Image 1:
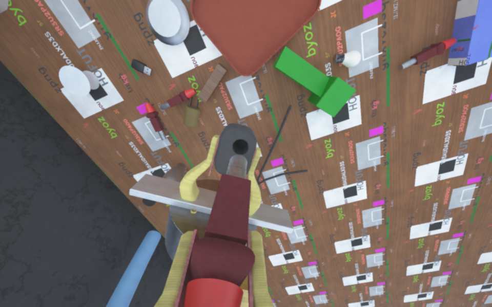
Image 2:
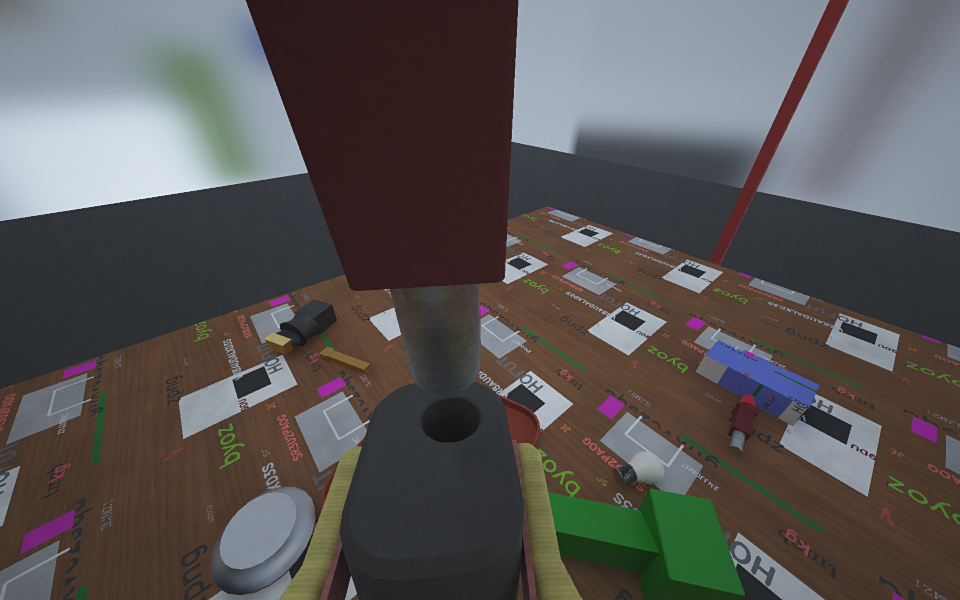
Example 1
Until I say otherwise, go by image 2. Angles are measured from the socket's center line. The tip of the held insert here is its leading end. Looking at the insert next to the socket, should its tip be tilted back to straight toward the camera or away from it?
Its tip should be tilted back toward the camera.
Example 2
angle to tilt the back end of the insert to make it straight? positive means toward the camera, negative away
-17°
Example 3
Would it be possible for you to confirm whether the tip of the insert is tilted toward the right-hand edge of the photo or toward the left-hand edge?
It is tilted toward the right-hand edge.
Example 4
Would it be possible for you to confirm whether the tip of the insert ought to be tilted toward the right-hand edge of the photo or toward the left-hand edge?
It ought to be tilted toward the left-hand edge.
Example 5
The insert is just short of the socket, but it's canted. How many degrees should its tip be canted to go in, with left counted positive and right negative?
+2°
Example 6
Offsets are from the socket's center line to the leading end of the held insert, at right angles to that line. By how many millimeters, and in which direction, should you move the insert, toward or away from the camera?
5 mm away from the camera
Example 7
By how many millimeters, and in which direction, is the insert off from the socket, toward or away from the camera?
5 mm toward the camera
